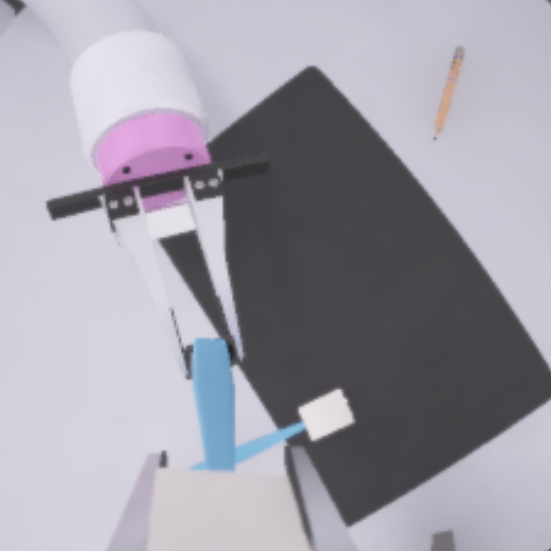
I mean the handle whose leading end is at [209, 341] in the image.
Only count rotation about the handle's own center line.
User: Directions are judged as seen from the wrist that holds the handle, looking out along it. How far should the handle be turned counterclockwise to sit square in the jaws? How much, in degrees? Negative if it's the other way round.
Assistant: 7

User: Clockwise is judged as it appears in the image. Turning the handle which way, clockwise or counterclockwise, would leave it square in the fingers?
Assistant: counterclockwise
